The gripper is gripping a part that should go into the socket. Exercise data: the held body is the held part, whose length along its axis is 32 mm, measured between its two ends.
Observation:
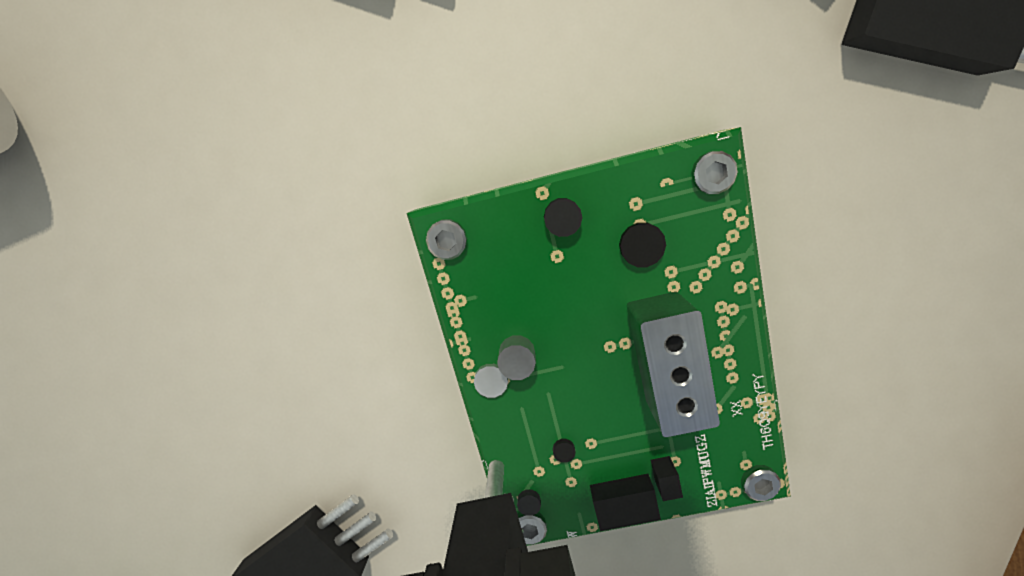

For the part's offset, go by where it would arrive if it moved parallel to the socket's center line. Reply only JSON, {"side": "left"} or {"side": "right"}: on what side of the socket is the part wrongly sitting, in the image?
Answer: {"side": "left"}
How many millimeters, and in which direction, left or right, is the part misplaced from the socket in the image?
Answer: 27.5 mm, left
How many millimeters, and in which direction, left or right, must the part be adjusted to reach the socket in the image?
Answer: 27.5 mm, right
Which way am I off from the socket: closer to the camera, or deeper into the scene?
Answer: Deeper into the scene.
